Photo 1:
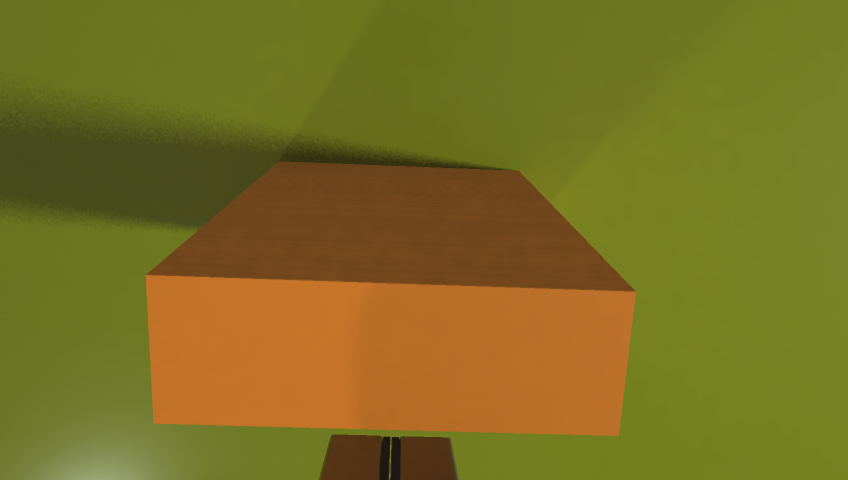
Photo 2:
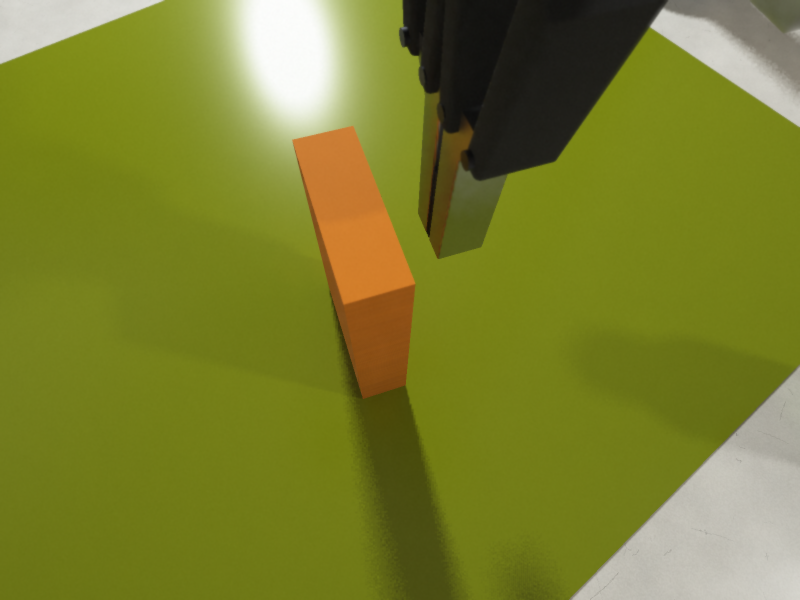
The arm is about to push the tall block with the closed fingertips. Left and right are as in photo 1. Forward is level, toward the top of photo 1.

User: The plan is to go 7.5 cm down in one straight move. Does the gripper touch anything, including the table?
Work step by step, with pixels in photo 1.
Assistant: Path of the gripper's tip: (389, 478) to (395, 324)
Height above the table: 6.9 cm to -0.6 cm
After 6.9 cm, a finger hits the table at (399, 303).
Answer: Yes
